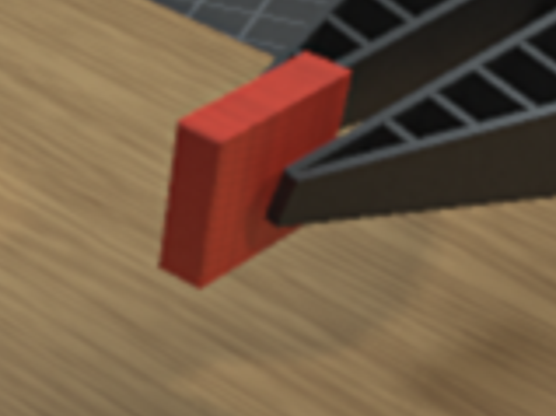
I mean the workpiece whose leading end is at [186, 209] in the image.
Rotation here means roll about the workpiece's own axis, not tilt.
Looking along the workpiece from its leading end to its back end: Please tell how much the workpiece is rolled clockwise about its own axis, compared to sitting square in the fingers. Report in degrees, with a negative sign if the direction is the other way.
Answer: -13

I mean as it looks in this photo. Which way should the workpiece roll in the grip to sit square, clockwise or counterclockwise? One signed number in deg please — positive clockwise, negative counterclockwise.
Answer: 13

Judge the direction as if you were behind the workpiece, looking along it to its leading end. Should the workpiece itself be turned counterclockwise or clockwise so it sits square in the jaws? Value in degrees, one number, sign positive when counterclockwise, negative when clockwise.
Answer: 13
